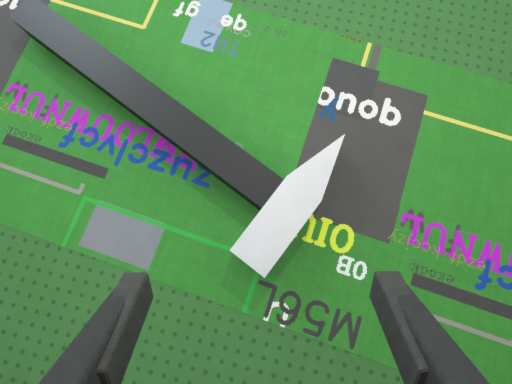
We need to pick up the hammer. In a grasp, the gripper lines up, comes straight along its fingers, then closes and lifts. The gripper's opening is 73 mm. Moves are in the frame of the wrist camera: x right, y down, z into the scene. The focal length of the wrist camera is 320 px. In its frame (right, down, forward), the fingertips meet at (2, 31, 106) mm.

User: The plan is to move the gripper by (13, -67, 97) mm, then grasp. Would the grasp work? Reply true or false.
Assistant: false

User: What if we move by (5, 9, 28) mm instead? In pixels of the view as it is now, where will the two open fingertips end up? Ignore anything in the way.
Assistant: (184, 286) and (358, 285)

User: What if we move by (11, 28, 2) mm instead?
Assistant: (187, 366) and (402, 366)
